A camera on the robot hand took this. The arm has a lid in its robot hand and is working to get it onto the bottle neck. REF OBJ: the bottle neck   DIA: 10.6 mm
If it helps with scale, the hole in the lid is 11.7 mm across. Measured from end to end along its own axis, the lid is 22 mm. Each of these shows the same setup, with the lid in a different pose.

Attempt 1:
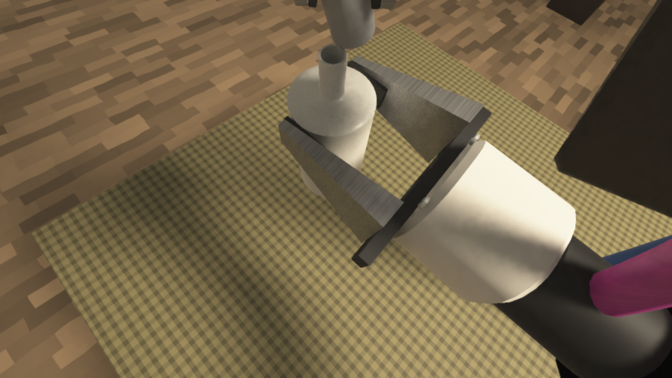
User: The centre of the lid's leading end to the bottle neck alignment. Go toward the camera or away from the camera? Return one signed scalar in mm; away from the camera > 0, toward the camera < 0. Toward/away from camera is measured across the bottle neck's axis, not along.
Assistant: -7
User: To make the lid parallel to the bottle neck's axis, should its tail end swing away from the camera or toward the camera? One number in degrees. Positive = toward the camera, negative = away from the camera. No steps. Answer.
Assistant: -7
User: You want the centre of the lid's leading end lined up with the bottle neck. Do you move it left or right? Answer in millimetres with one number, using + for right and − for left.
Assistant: -7
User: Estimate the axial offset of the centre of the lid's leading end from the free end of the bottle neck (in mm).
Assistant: 4

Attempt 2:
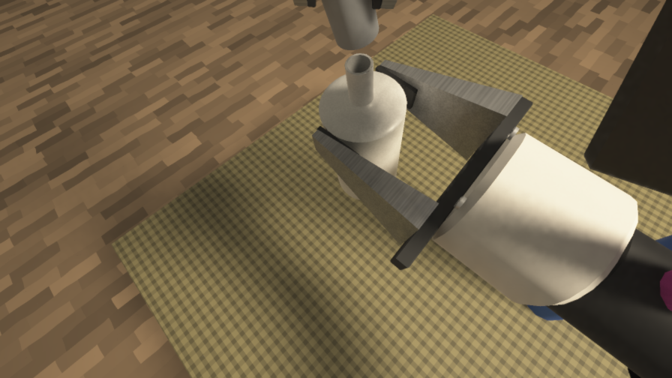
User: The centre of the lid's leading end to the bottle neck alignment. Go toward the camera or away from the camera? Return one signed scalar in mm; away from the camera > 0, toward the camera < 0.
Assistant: -5
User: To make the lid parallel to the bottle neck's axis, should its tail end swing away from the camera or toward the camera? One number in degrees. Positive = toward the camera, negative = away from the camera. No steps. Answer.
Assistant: +1
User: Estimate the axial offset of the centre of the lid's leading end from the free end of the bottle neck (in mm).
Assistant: 8

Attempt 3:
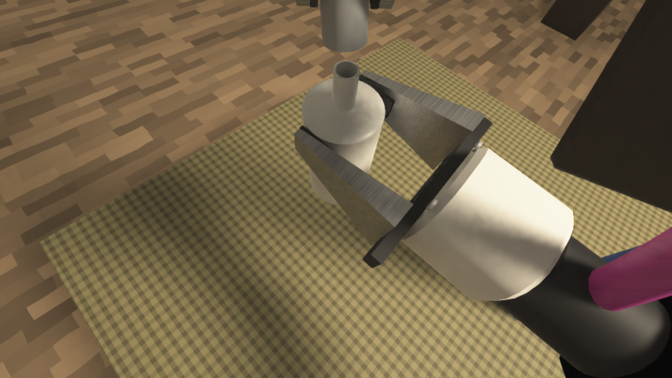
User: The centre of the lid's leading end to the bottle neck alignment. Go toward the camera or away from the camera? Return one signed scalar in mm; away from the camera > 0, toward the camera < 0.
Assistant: +2
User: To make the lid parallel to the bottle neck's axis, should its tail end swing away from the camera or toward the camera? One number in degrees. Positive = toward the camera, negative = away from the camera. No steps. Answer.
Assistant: +14
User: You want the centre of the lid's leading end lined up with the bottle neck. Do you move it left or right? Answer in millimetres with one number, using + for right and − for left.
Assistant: +1
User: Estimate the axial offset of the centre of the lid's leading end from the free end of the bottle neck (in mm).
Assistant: 14

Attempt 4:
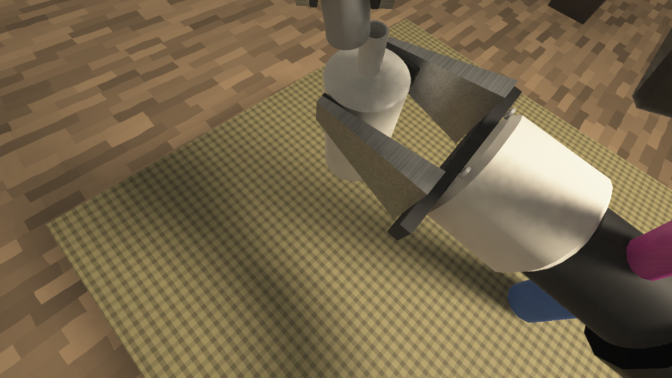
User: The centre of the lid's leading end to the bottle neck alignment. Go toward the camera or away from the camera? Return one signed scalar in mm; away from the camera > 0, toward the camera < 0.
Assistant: +7
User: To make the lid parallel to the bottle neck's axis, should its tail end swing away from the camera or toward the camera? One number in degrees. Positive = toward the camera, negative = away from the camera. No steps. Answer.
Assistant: -2
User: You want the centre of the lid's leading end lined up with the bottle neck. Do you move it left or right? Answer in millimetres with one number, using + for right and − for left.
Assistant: +10
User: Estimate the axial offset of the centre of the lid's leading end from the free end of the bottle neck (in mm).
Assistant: 3

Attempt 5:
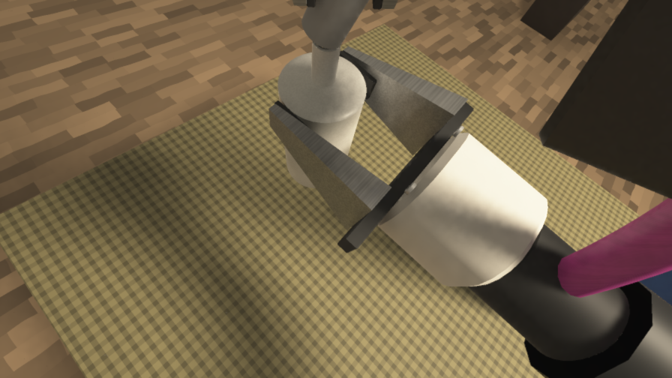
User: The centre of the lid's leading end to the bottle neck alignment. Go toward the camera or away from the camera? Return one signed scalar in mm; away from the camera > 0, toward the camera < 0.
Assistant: +1
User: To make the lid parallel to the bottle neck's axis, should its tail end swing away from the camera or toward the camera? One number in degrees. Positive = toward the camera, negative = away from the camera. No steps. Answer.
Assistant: +2
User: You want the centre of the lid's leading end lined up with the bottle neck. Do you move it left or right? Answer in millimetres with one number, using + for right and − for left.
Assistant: +2
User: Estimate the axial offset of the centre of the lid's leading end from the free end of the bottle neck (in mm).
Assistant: 5

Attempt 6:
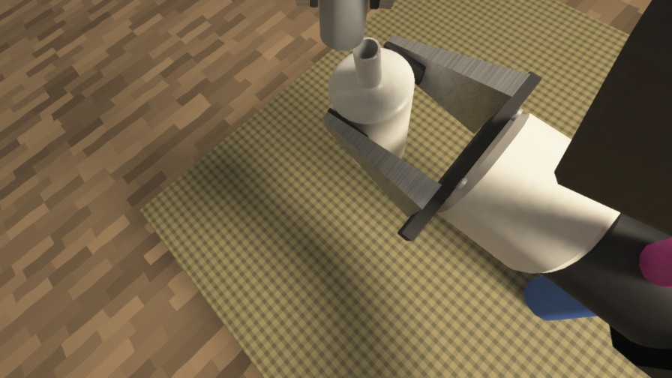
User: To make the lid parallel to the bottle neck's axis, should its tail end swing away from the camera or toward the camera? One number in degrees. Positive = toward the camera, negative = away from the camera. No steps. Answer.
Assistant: +7
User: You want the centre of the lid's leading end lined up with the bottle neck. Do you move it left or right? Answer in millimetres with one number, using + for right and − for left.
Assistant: +8
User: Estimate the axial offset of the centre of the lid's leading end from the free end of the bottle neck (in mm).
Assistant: 9

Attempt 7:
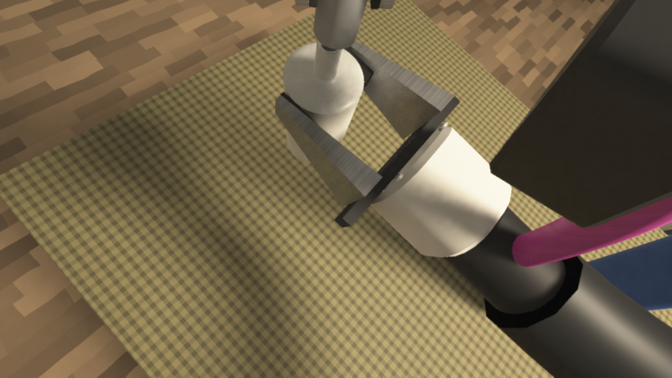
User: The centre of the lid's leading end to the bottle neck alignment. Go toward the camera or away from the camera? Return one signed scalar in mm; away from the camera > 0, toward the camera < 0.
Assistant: +6
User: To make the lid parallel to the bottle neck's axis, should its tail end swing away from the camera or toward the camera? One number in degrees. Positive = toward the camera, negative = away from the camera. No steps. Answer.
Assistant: +4
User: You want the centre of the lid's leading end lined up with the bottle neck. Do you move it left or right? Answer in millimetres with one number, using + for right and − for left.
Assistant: -1
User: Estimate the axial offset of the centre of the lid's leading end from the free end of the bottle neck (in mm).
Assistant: 12

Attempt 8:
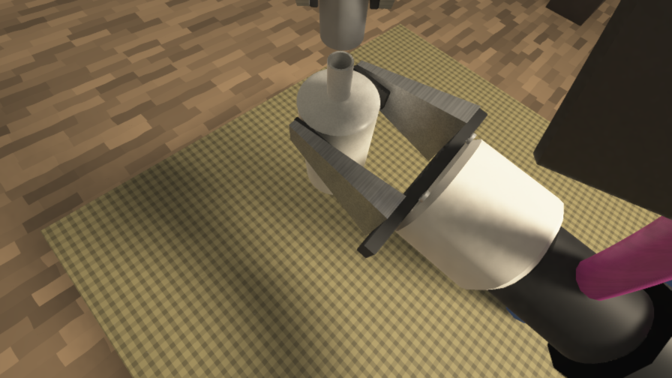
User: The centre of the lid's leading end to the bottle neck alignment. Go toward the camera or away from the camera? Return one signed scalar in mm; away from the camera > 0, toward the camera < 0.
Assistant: 0
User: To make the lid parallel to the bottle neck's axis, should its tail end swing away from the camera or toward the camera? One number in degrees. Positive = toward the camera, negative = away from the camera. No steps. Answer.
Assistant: 0
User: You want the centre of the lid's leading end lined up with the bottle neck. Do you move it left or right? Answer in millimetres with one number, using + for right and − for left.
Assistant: 0
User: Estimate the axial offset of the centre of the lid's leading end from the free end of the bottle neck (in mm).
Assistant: 11
